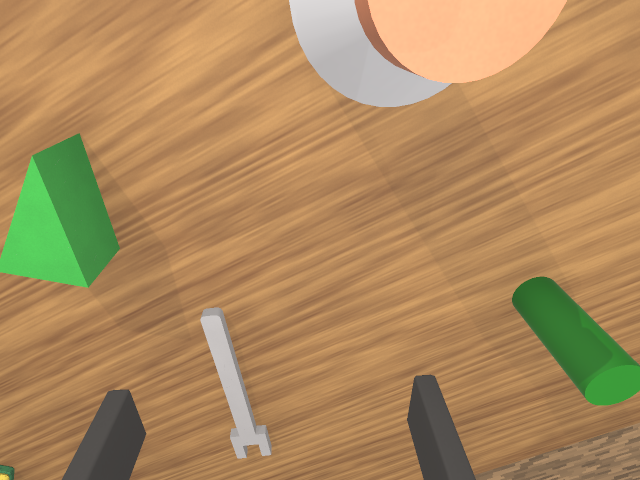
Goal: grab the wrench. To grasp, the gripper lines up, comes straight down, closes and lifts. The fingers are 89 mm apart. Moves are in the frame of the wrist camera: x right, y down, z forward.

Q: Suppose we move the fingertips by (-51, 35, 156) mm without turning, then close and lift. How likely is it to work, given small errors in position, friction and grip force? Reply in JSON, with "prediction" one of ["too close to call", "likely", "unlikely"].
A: {"prediction": "likely"}

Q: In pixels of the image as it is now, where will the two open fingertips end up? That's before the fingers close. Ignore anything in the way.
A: (172, 361) and (292, 356)
